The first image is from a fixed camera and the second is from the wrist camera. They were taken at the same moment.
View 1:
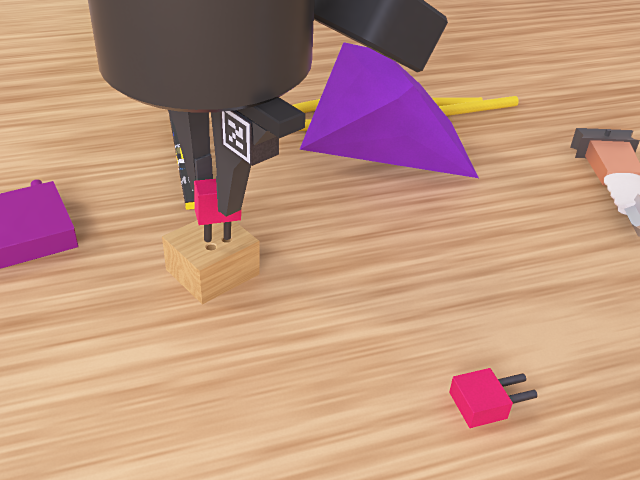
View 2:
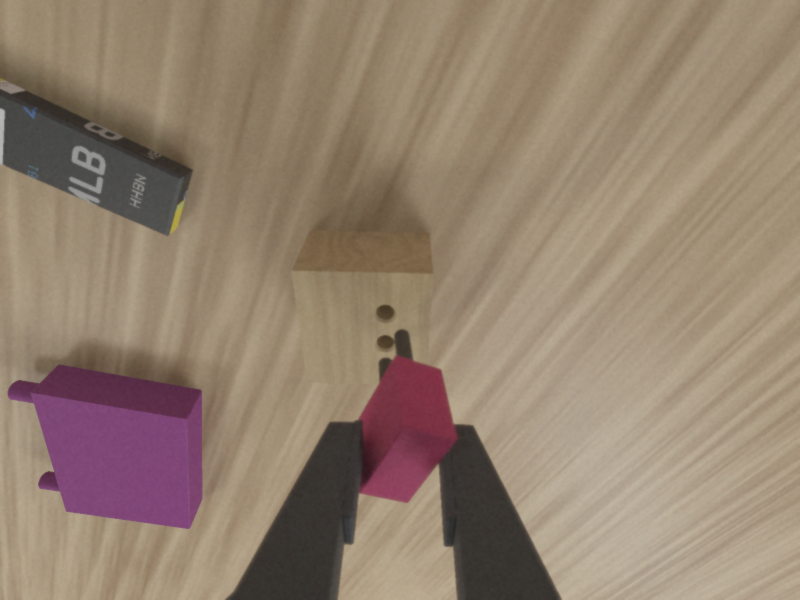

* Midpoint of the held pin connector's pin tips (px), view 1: x=217, y=238
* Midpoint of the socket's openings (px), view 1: x=219, y=242
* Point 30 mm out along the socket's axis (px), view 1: x=215, y=184
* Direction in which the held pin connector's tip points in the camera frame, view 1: [-0.11, 0.72, 0.69]
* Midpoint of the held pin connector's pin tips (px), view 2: x=393, y=349
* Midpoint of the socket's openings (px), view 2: x=385, y=328
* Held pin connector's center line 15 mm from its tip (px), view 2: x=399, y=403
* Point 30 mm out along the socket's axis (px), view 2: x=376, y=444
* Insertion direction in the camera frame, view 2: [0.02, -0.54, 0.84]
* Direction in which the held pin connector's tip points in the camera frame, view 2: [-0.08, -0.54, 0.84]
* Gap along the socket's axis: 4 mm
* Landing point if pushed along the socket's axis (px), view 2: x=394, y=336
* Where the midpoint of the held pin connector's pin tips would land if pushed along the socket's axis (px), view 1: x=218, y=246
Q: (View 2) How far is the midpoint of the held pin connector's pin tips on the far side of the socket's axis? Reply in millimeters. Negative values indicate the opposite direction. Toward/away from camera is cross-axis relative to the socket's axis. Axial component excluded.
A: 2
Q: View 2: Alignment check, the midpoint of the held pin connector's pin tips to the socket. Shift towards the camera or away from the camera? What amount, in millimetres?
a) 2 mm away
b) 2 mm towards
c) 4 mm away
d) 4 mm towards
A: b
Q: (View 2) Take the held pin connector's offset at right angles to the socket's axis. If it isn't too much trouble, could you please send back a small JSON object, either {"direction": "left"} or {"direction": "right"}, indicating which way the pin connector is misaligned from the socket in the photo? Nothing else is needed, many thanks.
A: {"direction": "right"}
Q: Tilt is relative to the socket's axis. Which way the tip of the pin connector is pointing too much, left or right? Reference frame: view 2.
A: It points too much to the left.
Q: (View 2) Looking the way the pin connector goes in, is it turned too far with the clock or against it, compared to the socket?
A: With it
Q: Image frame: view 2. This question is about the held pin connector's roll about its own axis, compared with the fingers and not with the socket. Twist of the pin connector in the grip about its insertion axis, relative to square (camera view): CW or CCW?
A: CW
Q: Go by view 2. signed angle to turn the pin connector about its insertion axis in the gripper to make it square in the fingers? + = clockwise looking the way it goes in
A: -24°
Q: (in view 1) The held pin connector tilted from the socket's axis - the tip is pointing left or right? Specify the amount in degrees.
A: 3° left
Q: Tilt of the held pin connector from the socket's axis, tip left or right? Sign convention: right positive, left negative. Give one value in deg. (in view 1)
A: -3
